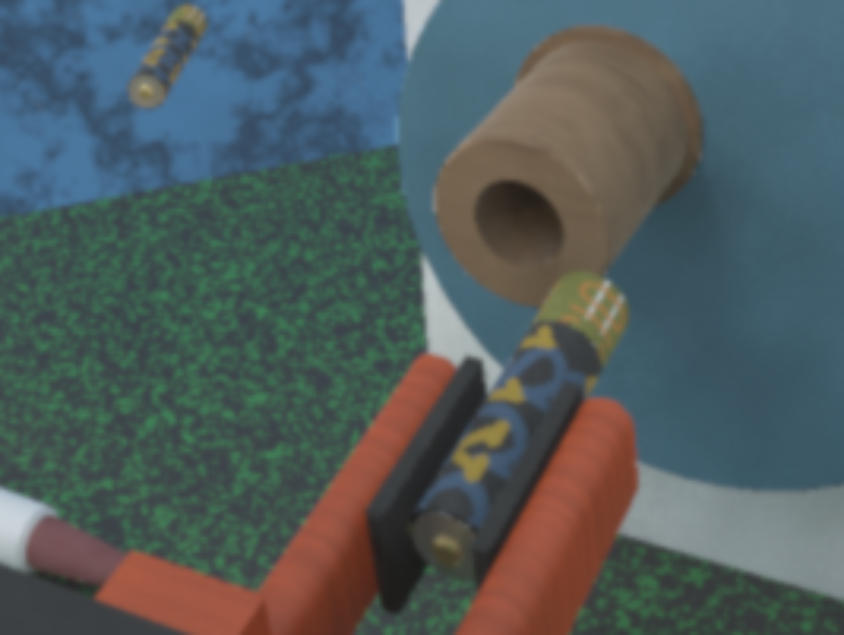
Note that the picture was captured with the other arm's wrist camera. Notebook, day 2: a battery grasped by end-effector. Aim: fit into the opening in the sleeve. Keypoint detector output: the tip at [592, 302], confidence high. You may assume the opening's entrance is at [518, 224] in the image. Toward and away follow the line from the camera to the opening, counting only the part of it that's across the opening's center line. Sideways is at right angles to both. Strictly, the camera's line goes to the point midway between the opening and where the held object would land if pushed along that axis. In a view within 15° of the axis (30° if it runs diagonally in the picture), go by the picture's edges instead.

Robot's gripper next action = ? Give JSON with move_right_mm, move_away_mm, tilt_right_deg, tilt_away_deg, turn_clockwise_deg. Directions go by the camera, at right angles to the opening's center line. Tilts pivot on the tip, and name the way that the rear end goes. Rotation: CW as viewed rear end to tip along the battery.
{"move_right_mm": -13.8, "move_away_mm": 0.4, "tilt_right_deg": -4, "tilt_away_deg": -5, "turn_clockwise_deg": 0}
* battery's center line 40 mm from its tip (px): [464, 521]
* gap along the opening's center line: 0.33 cm
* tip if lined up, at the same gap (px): [508, 236]
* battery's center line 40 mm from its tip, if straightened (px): [461, 489]
